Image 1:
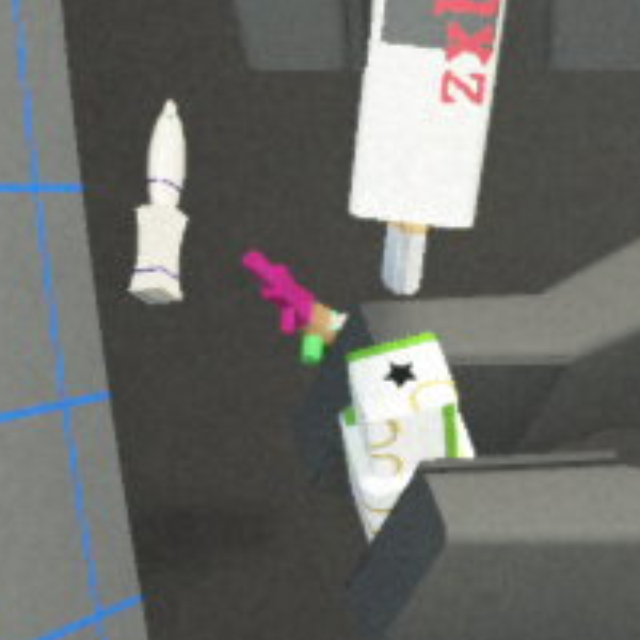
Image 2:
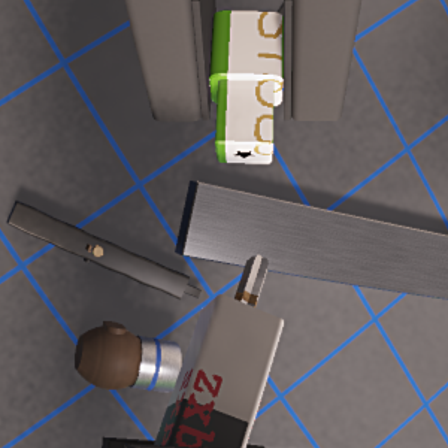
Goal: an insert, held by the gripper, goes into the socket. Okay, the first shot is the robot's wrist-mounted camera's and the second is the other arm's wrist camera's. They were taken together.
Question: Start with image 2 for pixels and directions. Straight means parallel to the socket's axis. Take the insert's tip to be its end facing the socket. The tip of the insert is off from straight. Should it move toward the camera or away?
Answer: toward

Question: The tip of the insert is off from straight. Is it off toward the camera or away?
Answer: away

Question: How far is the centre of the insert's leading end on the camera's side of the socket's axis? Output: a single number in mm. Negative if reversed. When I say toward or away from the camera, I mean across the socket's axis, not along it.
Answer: 0.2

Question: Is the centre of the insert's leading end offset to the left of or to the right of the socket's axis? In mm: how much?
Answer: right, 3.1 mm

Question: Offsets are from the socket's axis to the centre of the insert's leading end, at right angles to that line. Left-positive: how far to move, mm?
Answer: 3.1 mm

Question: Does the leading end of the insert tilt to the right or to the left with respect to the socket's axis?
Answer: right

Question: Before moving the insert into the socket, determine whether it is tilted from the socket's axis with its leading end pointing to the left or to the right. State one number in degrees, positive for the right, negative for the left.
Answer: 15

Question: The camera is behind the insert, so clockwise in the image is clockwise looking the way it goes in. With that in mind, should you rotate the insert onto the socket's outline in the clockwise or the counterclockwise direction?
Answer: Rotate it in the counterclockwise direction.

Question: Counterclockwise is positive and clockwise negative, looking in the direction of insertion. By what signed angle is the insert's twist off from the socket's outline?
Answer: -18°
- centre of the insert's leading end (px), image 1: [401, 288]
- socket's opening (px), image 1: [400, 374]
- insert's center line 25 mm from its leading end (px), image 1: [432, 43]
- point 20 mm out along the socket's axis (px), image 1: [389, 247]
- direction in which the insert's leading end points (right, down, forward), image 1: [-0.14, 0.89, 0.43]
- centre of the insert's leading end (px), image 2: [260, 258]
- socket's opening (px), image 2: [244, 154]
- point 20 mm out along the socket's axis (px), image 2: [240, 273]
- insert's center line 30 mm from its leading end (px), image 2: [202, 436]
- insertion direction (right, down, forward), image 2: [0.02, -0.93, 0.36]
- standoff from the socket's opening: 17.5 mm
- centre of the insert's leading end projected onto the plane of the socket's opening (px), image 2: [262, 154]
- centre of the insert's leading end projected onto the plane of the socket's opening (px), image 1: [410, 397]

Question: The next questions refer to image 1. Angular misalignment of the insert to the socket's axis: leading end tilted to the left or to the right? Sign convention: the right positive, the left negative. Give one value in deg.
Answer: -10

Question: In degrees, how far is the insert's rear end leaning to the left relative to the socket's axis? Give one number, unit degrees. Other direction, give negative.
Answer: -10
